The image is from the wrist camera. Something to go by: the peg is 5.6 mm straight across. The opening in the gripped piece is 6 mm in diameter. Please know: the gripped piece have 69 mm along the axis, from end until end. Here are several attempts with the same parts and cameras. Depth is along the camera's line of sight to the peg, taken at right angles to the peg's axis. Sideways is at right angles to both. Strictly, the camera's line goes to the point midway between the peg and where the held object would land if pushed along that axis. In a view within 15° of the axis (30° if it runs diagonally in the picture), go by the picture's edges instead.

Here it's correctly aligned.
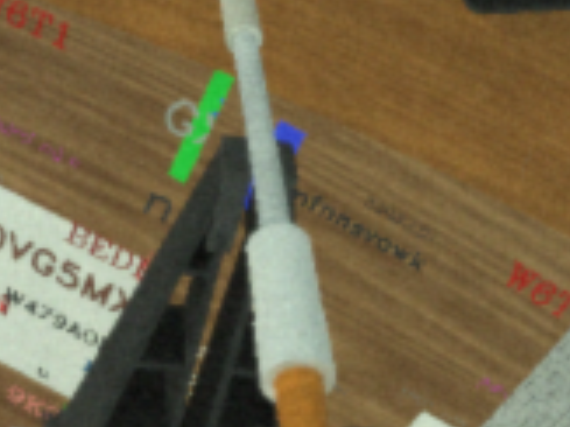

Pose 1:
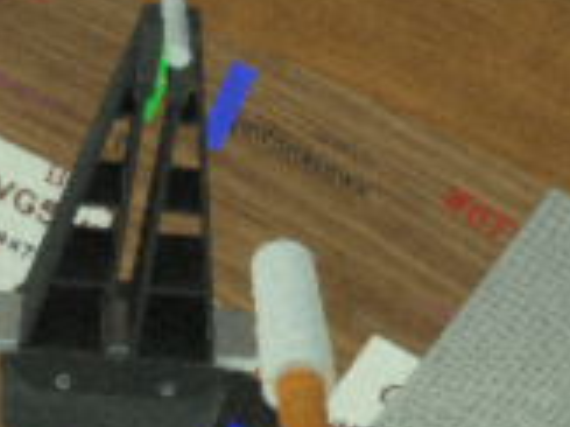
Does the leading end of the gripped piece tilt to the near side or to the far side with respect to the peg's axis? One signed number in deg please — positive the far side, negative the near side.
5

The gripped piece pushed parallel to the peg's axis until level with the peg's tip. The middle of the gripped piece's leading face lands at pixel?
(247, 56)

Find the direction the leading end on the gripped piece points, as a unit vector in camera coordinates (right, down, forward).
[0.01, -0.72, 0.69]

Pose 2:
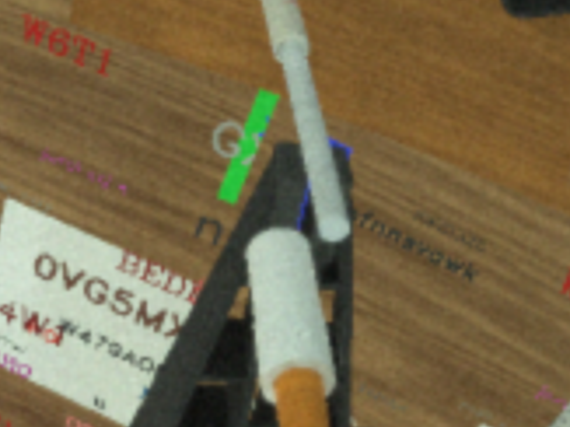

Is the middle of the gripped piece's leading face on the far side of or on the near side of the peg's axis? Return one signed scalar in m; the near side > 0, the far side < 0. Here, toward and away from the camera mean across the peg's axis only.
-0.0003

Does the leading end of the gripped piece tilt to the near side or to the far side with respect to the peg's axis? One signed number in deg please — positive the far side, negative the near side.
0

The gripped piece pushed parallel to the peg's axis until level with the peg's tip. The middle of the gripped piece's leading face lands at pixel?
(276, 241)

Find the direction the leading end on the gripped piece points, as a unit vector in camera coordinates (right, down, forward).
[-0.01, -0.77, 0.64]

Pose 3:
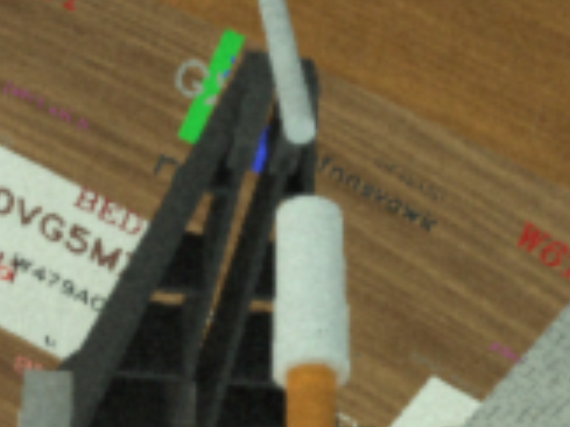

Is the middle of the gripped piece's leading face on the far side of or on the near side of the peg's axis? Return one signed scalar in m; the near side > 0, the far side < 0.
-0.0040

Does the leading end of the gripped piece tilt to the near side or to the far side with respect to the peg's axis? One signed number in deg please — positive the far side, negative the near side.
-9

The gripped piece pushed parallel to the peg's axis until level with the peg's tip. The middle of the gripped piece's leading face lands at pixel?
(296, 149)

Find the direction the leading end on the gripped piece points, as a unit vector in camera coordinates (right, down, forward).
[0.08, -0.89, 0.45]

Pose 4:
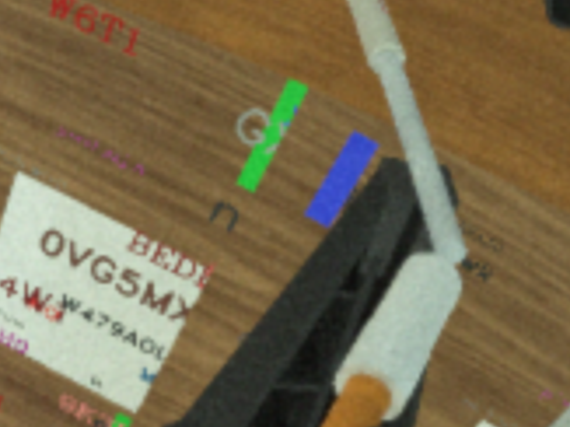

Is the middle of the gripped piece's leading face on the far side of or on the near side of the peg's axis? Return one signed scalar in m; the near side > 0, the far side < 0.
0.0000

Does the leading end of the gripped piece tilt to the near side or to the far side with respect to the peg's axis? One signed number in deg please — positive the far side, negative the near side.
16

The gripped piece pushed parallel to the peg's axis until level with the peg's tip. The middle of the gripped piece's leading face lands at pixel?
(427, 260)

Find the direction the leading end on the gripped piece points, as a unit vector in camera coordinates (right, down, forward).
[0.51, -0.66, 0.55]

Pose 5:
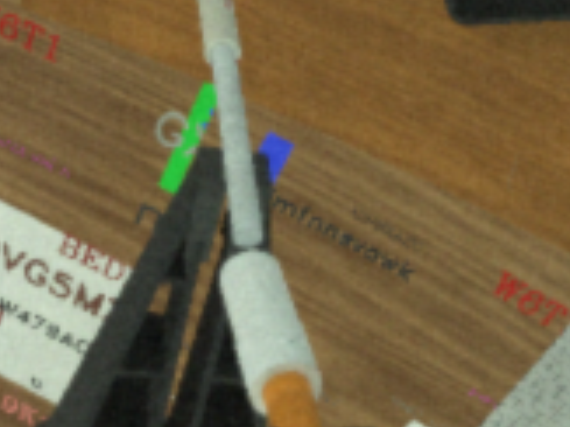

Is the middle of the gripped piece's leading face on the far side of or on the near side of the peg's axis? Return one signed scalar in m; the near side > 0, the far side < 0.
-0.0030

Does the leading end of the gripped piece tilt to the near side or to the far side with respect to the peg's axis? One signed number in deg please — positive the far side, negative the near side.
8

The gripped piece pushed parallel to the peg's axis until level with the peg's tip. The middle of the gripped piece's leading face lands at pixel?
(246, 248)

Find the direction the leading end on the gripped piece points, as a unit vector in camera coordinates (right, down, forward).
[-0.10, -0.68, 0.73]
